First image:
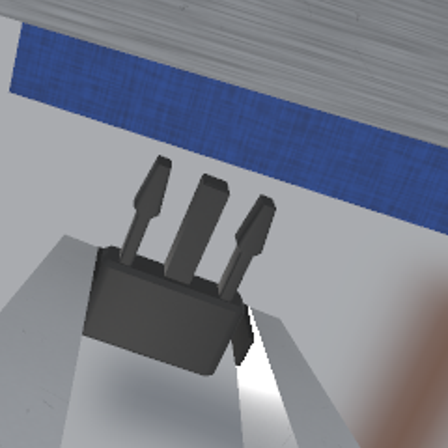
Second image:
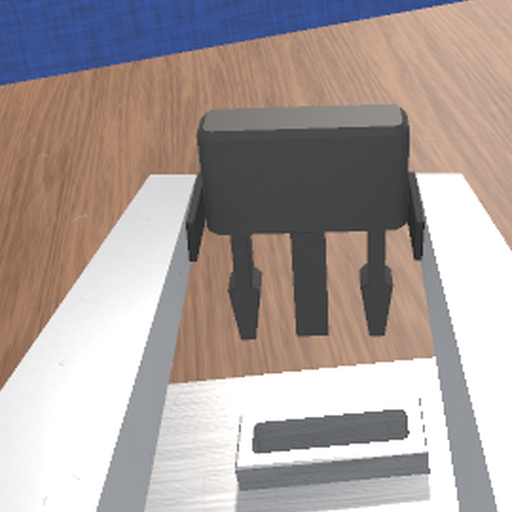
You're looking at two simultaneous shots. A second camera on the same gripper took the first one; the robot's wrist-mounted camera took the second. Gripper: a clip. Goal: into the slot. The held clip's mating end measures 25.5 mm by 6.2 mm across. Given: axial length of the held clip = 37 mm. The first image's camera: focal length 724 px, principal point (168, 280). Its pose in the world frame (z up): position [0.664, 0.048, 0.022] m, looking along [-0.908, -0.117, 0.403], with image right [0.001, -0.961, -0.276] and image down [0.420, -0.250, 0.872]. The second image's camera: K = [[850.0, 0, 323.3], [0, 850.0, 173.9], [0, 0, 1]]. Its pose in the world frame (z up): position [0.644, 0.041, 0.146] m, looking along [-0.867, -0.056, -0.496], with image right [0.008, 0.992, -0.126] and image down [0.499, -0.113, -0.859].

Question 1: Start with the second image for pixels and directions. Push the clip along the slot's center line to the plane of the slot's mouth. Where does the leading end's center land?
(327, 412)

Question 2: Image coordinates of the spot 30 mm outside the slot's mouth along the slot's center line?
(305, 289)

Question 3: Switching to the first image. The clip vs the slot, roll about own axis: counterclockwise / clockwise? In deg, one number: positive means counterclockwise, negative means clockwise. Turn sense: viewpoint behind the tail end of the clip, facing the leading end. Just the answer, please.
0

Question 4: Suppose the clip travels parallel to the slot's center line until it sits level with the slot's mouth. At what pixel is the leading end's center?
(251, 76)

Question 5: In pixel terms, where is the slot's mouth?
(252, 79)

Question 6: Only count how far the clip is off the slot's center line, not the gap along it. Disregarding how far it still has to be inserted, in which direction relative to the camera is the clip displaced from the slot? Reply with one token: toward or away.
away

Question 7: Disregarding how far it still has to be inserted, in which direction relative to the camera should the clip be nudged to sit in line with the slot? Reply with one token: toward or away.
toward

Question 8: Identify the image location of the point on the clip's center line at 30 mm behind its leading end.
(157, 317)

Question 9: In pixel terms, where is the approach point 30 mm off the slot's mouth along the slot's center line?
(199, 242)

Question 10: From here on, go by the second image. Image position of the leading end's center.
(312, 325)

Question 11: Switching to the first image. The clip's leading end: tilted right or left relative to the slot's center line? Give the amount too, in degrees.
right, 6°

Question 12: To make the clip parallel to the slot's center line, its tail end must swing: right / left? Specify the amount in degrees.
right, 6°

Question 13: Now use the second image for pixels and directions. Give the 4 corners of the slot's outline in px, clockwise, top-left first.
(253, 422), (406, 407), (410, 439), (251, 454)

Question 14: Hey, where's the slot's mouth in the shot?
(330, 430)

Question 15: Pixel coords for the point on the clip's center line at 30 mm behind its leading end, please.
(305, 162)

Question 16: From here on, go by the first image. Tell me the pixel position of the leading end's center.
(217, 181)

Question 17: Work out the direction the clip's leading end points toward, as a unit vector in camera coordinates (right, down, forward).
[0.37, -0.84, -0.40]
